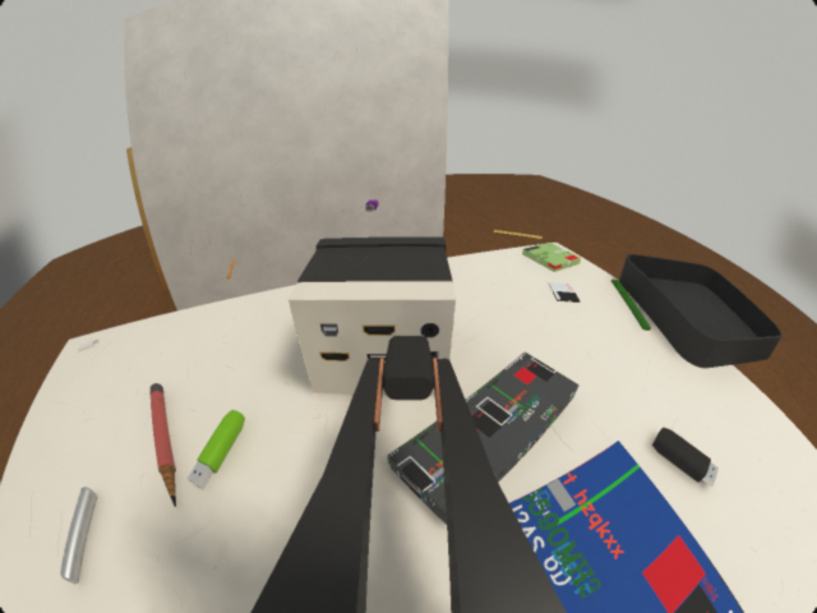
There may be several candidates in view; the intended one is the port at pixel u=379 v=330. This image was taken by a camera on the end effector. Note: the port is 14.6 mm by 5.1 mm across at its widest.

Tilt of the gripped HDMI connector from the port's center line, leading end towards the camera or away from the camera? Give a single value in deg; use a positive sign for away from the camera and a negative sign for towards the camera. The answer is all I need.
+22
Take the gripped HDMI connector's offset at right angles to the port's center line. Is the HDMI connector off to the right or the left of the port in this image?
The right
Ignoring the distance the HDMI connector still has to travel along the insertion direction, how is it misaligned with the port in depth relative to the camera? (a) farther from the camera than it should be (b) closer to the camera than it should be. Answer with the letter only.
b
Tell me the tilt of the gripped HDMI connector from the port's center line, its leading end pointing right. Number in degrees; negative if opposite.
+2
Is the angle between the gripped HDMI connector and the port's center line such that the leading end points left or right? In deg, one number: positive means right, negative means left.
+2
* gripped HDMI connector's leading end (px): (408, 339)
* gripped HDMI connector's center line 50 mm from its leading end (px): (408, 388)
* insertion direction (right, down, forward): [0.00, -0.55, 0.83]
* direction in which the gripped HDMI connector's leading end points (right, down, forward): [0.00, -0.20, 0.98]
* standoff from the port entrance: 7.6 mm
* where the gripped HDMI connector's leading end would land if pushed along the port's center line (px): (408, 329)
